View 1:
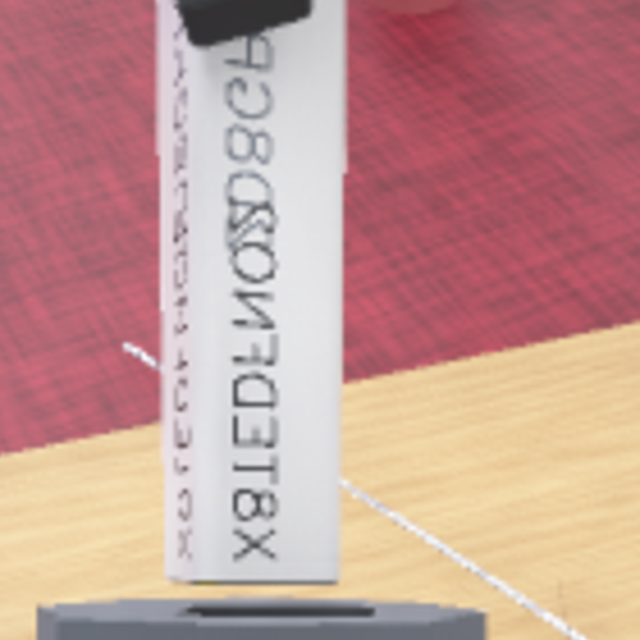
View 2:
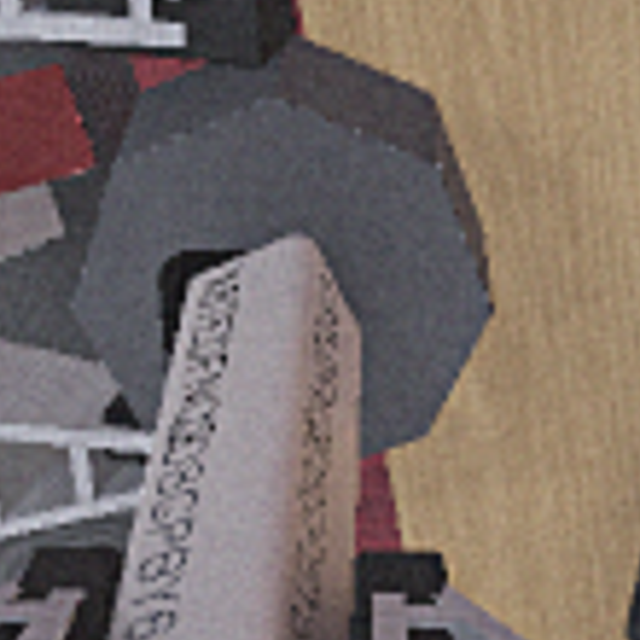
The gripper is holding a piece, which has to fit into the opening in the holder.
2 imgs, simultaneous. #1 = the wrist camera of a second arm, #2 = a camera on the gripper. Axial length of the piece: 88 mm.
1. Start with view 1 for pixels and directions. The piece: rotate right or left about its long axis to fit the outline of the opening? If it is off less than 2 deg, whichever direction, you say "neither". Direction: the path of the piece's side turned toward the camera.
left
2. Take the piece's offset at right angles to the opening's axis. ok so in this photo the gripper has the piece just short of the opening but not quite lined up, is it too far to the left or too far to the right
too far to the left
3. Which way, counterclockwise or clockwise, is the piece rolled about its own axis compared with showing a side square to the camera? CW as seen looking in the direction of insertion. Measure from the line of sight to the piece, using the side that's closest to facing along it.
counterclockwise
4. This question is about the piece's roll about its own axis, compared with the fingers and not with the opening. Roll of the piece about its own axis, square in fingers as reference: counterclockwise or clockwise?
counterclockwise
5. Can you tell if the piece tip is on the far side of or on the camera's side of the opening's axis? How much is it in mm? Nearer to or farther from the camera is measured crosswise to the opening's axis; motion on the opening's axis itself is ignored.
5 mm to the far side
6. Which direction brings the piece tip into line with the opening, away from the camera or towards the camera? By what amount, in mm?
5 mm towards
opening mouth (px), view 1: [279, 610]
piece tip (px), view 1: [250, 582]
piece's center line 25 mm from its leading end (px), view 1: [249, 395]
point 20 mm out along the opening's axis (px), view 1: [279, 458]
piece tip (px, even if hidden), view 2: [275, 313]
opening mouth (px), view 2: [247, 328]
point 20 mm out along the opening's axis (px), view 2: [236, 399]
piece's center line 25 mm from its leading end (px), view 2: [264, 405]
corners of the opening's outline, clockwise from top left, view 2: [154, 248], [331, 250], [333, 402], [169, 401]
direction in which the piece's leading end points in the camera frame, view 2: [0.02, -0.65, 0.76]
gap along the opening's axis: 4 mm
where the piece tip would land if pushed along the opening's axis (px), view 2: [277, 302]
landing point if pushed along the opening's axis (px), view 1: [250, 608]
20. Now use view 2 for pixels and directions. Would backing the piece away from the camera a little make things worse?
No
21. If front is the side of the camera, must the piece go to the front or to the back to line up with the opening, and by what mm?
To the back, 5 mm.
